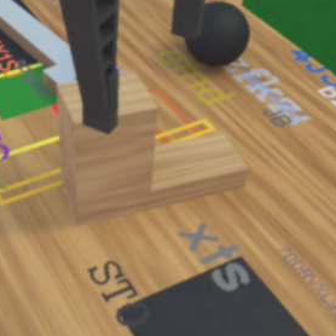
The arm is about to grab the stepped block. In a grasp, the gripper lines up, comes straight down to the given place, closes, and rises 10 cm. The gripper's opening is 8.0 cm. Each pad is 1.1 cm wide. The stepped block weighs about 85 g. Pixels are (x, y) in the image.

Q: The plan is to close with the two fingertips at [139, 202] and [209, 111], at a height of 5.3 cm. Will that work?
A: No.
